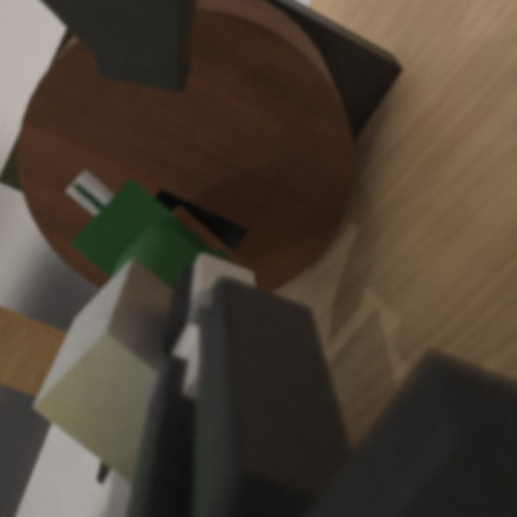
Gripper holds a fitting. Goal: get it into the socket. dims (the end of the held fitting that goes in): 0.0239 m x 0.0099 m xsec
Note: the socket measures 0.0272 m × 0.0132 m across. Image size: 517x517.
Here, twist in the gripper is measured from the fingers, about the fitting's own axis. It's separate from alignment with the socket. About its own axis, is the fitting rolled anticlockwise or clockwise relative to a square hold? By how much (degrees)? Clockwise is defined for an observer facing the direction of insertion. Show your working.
Across its tip, its midline runs from [168, 217] to [228, 269]
Square in the fingers, that would run from [161, 227] to [235, 259]
So it's rolled about 18° clockwise
So: 18° clockwise
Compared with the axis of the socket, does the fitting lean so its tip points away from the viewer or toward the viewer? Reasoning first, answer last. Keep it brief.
If it were straight, the fitting would be seen about 32° from end-on
It's seen about 20° from end-on
Its back end leans 32 - 20 = 12° toward the viewer, so its tip points away from the viewer
So: Away
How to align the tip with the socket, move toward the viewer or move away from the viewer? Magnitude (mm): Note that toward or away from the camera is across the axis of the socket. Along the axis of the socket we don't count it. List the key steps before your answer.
Tip at [198, 243], socket at [193, 228]
Gap along the axis ≈ 3.7 mm
Pushed straight in, it lands at [199, 236]
Its miss has a component of 7.9 px away from the viewer
Scale that way ≈ 3.02 px/mm
Offset = 7.9 / 3.02 = 2.6 mm
So: 2.6 mm toward
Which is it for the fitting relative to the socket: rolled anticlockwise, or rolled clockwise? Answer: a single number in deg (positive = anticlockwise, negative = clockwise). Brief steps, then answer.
Across its tip, its midline runs from [168, 217] to [228, 269]
Matched to the socket, that would run from [162, 225] to [234, 261]
So it's rolled about 15° clockwise
So: -15
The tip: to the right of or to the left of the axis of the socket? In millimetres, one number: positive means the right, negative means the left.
1.9
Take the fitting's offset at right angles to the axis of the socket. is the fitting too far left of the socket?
no
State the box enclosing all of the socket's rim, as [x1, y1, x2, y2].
[140, 190, 246, 264]
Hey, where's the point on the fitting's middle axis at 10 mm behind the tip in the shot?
[197, 256]
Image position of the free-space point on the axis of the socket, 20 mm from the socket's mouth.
[189, 268]
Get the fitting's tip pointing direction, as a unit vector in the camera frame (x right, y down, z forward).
[-0.03, -0.20, 0.98]
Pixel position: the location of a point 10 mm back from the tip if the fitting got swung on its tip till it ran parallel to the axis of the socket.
[197, 263]
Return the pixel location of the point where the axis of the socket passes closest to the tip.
[193, 235]
